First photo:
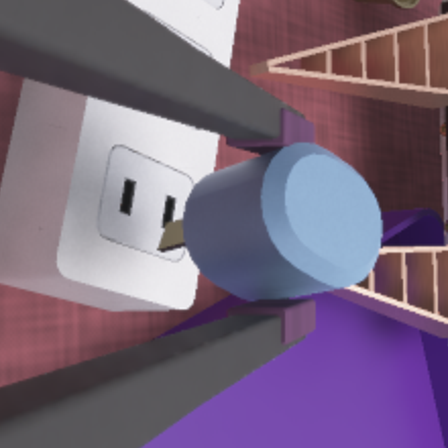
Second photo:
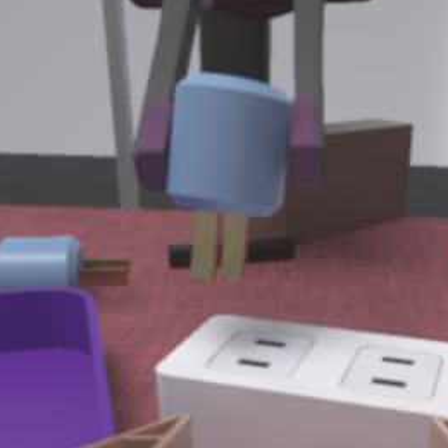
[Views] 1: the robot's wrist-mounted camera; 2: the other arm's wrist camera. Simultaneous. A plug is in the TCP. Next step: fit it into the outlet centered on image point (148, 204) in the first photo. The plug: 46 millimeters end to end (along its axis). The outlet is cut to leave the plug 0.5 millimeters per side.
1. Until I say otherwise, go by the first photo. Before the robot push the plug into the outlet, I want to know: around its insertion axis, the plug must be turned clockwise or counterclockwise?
Counterclockwise
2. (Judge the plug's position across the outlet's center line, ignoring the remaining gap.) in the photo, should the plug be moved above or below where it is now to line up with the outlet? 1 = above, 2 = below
1
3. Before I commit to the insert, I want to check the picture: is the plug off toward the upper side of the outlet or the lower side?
It's off toward the lower side in the picture.
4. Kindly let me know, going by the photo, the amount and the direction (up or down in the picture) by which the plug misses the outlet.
Down, 11.0 mm
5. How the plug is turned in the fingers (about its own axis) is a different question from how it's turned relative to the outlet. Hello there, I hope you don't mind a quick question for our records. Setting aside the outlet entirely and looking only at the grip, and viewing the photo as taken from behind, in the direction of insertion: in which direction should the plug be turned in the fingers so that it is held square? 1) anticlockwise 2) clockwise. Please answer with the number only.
1
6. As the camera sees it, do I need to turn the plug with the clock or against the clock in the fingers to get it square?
against
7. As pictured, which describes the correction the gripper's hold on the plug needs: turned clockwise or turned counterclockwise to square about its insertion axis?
It needs to be turned counterclockwise.
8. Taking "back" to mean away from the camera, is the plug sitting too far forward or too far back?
too far forward
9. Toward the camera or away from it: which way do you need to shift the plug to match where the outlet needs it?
Away
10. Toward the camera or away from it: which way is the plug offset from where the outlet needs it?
Toward
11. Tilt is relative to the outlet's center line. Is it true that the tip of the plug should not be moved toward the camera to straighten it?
No
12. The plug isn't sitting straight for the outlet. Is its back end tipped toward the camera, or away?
Toward
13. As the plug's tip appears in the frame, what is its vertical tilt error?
Tip tilted down
